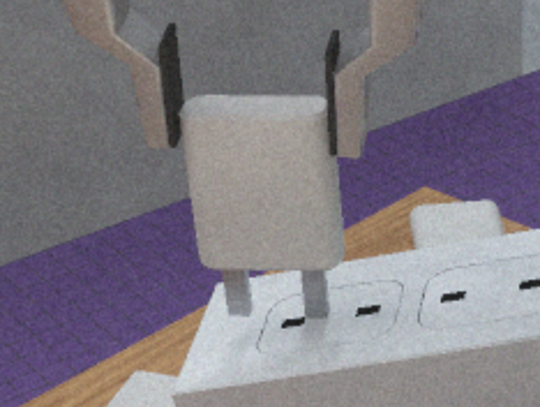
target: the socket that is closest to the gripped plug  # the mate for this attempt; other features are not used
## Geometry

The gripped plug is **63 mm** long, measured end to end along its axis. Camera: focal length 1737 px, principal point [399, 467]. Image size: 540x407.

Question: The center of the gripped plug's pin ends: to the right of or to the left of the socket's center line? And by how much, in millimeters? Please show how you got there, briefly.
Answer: Tip at [279, 314], socket at [330, 316]
Gap along the axis ≈ 2.9 mm
Pushed straight in, it lands at [282, 322]
Its miss has a component of 47.8 px to the left
Scale that way ≈ 3.58 px/mm
Offset = 47.8 / 3.58 = 13.4 mm
So: Left, 13.4 mm
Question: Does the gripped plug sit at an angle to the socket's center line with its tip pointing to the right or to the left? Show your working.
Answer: Tip at [279, 314]
50 mm back along its center line: [260, 151]
If it were straight, that would be at [223, 154]
The difference has a component of 35.8 px to the right
At about 3.8 px/mm, that's 35.8 / 3.8 = 9.4 mm
Its rear end leans asin(9.4 / 50) = 11° that way, so its tip points to the left
So: Left
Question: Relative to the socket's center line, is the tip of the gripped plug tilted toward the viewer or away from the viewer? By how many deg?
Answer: Away, 4°
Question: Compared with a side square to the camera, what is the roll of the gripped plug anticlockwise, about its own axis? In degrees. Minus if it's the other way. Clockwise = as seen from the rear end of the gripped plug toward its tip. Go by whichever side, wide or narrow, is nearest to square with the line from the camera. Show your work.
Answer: Across its tip, its midline runs from [229, 313] to [328, 315]
Square to the camera, that would run from [228, 319] to [329, 308]
So it's rolled about 14° clockwise
So: -14
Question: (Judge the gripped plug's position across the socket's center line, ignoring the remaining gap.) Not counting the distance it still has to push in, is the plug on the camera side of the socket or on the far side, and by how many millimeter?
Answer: On the far side, 5.6 mm.
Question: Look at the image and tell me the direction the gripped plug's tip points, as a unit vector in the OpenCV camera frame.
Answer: [0.06, 0.80, 0.60]
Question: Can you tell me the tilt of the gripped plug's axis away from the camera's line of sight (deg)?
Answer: 59°
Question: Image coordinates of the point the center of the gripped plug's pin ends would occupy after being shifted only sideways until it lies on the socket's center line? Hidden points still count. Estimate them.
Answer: [327, 307]
